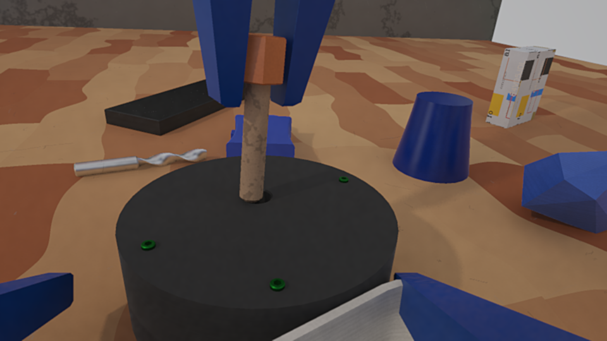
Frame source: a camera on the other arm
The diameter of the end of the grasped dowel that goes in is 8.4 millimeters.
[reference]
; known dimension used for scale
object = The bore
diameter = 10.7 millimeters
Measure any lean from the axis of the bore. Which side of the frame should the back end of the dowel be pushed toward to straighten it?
Left

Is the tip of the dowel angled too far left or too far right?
Too far left

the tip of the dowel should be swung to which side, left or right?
right

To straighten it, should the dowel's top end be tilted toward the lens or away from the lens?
Toward the lens, 4.8 degrees.

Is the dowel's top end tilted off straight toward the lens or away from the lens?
Away from the lens, 4.8 degrees.

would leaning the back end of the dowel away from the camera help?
no

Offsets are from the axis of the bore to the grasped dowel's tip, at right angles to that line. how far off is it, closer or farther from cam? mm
closer, 3.3 mm

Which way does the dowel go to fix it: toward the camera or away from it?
Away from the camera, 3.3 mm.

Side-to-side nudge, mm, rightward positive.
2.3 mm
